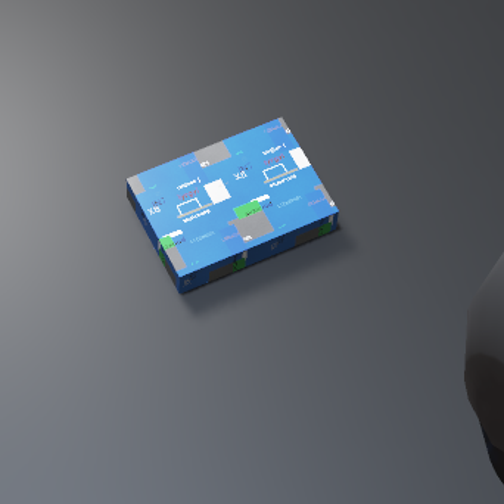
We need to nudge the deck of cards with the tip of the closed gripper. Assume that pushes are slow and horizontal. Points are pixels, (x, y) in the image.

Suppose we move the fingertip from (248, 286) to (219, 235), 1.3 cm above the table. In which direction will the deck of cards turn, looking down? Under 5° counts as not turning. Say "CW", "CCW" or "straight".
CW
